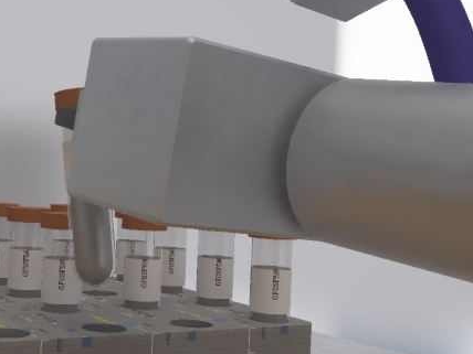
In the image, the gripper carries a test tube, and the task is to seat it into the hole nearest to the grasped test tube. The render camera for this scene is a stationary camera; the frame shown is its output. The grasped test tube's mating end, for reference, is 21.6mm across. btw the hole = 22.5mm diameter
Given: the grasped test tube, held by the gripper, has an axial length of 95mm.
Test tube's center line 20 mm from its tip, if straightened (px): (97, 244)
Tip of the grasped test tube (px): (95, 286)

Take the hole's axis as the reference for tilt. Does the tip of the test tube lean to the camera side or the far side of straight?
It leans to the camera side, by 3°.

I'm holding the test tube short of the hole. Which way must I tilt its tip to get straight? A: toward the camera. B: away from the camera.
B

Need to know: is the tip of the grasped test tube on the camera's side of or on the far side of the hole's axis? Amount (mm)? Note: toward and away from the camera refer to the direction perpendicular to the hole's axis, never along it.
Hard to tell from this view: probably between 7 mm to the camera's side and 5 mm to the far side. I'd look again from closer, or from another side.
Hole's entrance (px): (104, 327)

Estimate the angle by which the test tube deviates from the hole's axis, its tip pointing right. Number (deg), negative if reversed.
7

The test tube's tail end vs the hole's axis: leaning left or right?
Left
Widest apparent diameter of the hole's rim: 46 px
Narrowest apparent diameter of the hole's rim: 9 px
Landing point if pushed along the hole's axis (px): (93, 329)
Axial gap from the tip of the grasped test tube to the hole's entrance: 21 mm
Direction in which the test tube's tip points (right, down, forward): [0.08, 0.99, -0.08]

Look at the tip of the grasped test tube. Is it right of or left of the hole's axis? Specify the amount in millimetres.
Left, 5 mm

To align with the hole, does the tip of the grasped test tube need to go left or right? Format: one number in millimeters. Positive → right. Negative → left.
5
